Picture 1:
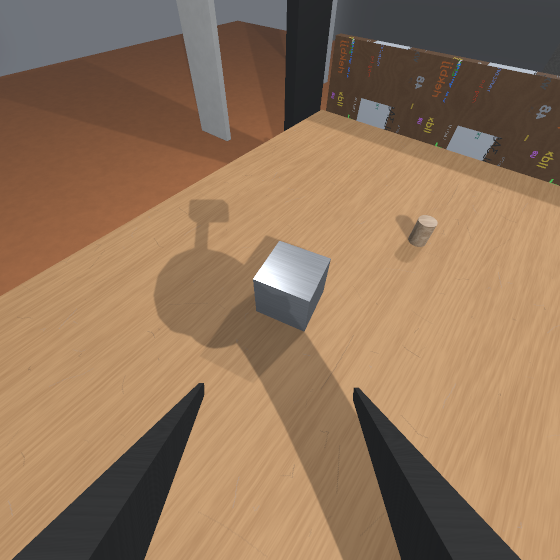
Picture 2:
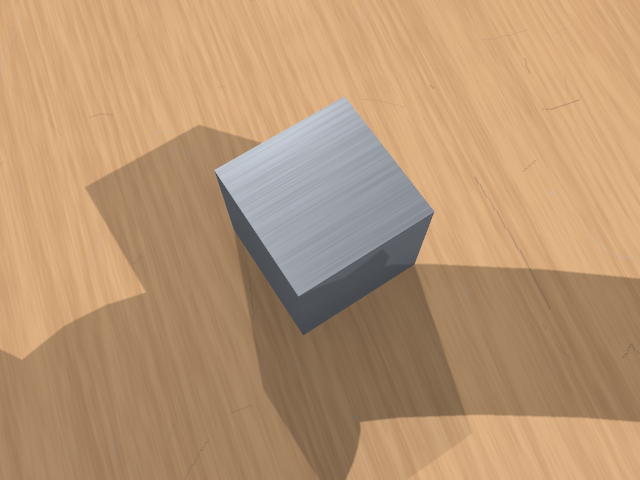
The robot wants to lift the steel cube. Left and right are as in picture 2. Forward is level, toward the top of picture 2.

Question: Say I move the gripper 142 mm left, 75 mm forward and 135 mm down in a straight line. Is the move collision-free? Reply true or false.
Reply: false
